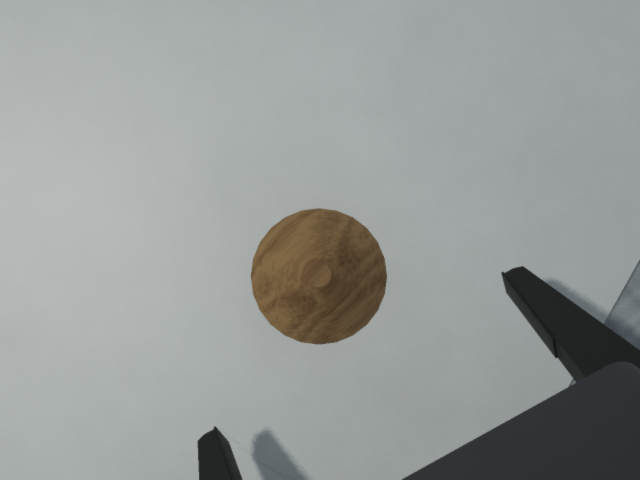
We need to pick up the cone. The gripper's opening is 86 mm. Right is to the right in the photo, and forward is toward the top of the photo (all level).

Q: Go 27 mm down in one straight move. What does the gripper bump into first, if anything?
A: The table
